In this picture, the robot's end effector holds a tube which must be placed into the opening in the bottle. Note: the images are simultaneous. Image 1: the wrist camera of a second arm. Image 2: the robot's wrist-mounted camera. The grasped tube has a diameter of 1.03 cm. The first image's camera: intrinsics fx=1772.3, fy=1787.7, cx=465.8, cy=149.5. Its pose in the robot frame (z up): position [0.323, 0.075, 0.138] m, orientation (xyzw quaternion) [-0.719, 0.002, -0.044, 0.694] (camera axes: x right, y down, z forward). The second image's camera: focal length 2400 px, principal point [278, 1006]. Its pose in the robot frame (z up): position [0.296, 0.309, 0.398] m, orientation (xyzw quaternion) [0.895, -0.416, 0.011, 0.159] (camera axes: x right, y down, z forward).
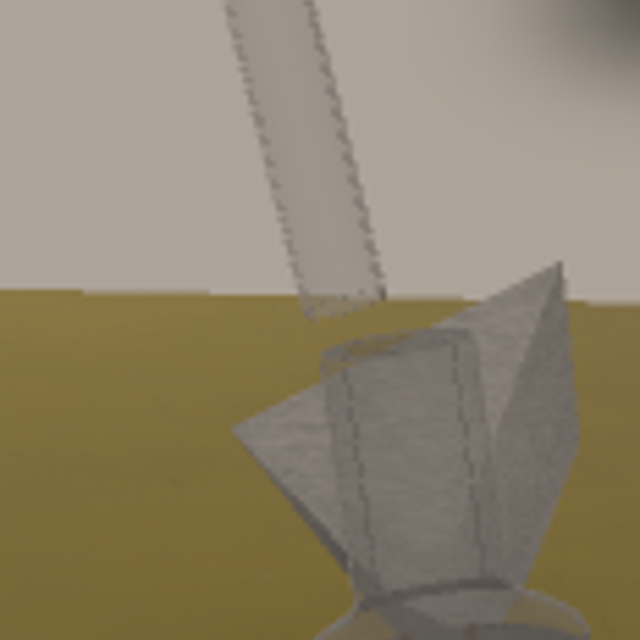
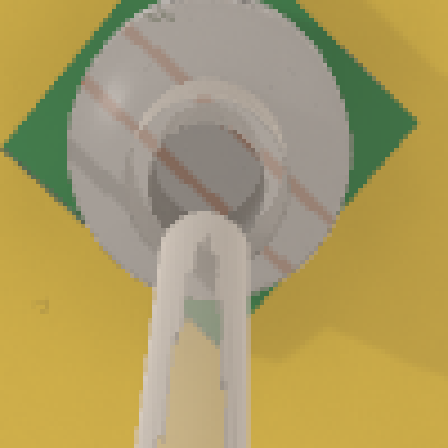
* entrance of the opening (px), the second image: [206, 186]
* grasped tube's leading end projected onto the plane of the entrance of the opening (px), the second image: [205, 249]
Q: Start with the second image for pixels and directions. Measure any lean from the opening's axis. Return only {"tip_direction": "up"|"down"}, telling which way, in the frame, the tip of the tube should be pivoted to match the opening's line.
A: {"tip_direction": "down"}
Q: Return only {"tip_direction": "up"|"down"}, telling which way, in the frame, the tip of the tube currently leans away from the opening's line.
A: {"tip_direction": "up"}
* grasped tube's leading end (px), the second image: [204, 256]
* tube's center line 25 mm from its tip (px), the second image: [200, 320]
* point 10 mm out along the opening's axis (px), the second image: [205, 196]
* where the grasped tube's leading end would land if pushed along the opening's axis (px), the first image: [352, 355]
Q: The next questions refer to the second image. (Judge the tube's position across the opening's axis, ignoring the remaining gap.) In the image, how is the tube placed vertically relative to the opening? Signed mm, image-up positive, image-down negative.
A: -7 mm
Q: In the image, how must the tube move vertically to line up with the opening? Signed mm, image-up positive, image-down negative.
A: +7 mm
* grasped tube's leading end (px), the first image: [345, 304]
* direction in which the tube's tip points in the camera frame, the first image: [0.23, 0.96, 0.13]
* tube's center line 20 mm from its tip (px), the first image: [304, 142]
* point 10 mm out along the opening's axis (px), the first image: [385, 261]
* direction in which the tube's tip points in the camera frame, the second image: [-0.01, -0.53, 0.85]
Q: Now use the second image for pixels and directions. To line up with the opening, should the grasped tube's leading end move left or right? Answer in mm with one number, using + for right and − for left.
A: 0
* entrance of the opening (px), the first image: [396, 343]
